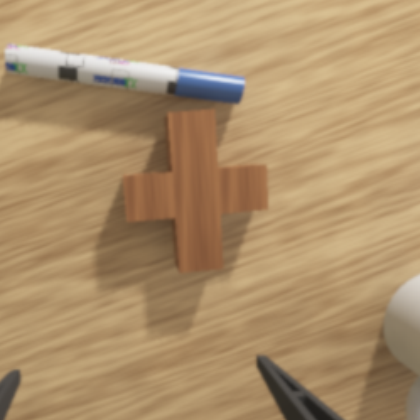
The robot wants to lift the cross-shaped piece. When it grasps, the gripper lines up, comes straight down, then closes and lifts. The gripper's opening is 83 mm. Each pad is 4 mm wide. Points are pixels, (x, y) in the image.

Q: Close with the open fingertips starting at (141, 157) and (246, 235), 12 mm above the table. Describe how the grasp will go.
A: It's held firmly, and lifts cleanly.
